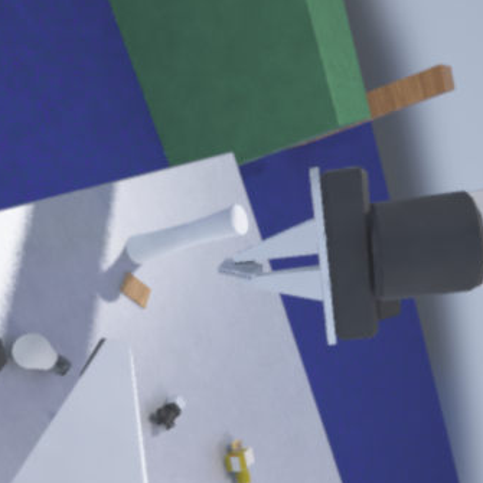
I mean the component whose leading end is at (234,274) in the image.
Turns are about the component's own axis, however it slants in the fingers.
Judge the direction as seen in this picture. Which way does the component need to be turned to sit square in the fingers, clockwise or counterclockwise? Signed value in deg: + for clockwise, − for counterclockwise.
-14
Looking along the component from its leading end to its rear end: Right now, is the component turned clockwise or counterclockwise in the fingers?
Clockwise
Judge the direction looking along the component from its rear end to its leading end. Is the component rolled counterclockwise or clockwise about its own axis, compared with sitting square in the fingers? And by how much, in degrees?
14° counterclockwise
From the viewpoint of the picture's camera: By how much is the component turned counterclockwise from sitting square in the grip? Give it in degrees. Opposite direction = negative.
-14
